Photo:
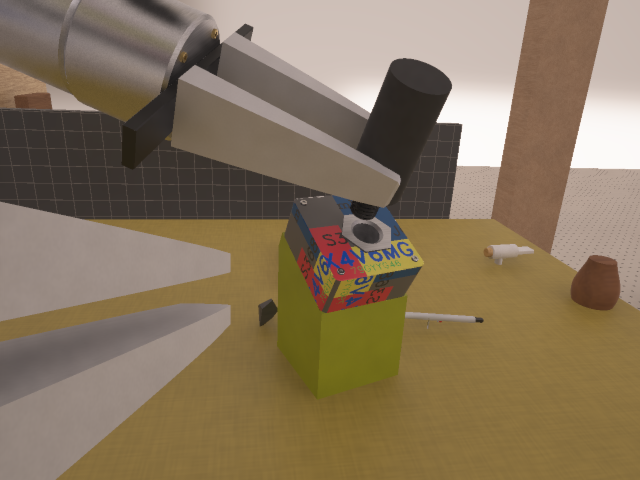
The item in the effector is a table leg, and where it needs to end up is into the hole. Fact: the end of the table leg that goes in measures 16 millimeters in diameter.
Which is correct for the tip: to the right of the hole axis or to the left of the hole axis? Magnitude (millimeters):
left, 7 mm
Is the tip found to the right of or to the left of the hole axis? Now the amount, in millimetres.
left, 7 mm
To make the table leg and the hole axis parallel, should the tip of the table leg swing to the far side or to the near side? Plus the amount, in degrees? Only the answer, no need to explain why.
near side, 3 degrees
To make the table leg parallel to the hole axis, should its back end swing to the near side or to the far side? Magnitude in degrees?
far side, 3 degrees
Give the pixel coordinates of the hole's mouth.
(367, 231)
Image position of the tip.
(362, 211)
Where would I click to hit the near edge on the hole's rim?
(363, 239)
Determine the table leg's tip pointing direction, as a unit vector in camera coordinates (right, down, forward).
[-0.24, 0.65, 0.72]
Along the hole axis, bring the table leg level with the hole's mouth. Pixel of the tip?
(355, 227)
